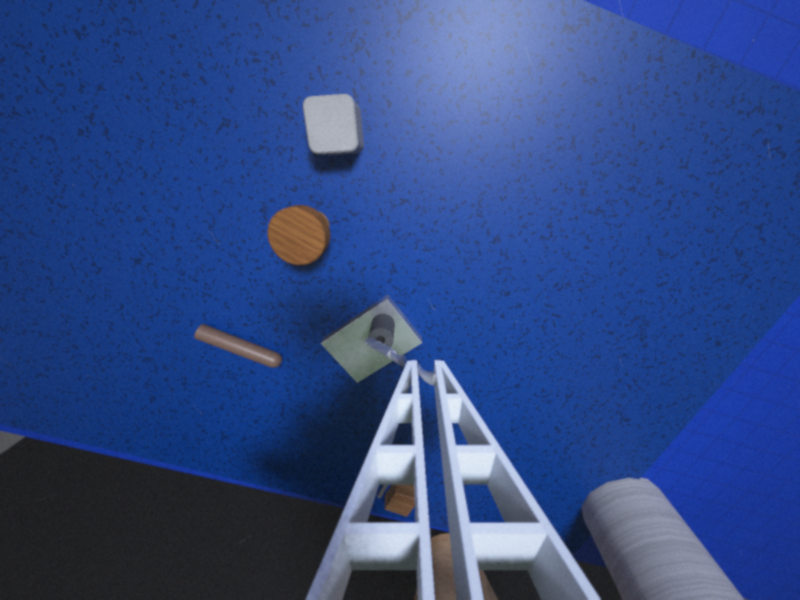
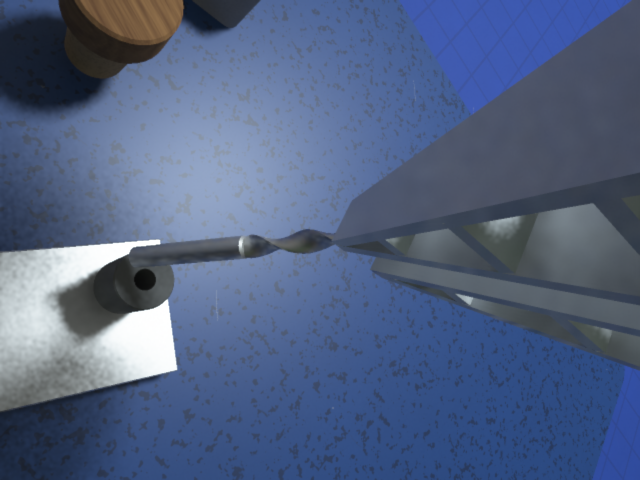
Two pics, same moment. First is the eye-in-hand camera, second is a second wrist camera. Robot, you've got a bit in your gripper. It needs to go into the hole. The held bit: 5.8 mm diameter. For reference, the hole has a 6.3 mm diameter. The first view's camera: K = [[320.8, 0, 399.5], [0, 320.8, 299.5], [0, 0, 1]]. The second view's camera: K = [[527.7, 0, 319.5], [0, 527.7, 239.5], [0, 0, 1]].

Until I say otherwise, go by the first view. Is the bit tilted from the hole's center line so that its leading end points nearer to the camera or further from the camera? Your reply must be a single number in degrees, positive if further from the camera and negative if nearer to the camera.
+21
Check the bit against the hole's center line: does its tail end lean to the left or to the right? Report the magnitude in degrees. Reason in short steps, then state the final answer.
Leading end at [369, 341]
50 mm back along its center line: [405, 362]
If it were straight, that would be at [358, 390]
The difference has a component of 41.3 px to the right
At about 1.95 px/mm, that's 41.3 / 1.95 = 21.2 mm
Its tail end leans asin(21.2 / 50) = 25° that way, so its leading end points to the left
So: 25° right
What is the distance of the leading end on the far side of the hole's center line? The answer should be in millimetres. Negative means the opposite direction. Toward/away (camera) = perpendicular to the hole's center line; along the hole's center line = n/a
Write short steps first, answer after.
The first view: leading end at [369, 341], hole at [380, 339]
The second view: leading end at [134, 257], hole at [145, 279]
Let g be the gap along the axis, d the offset away from the first view's camera, and s the offset to the right in the first view
s ≈ -7.2 mm
In the first view it looks 1.9 mm out along the axis: 0.5 g + 0.87 d + 0.03 s = 1.9
In the second view it looks -0.9 mm out along the axis: 0.31 g - 0.8 d + 0.51 s = -0.9
Solving: g = 6.1 mm, d = -1.1 mm
So: -1.1
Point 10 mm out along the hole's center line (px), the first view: [379, 347]
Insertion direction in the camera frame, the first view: [0.02, -0.38, 0.92]
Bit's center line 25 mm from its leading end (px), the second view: [212, 250]
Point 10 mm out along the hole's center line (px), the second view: [156, 276]
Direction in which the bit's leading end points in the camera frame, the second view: [-0.93, 0.08, 0.37]
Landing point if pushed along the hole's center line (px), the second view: [127, 260]
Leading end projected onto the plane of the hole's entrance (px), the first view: [370, 336]
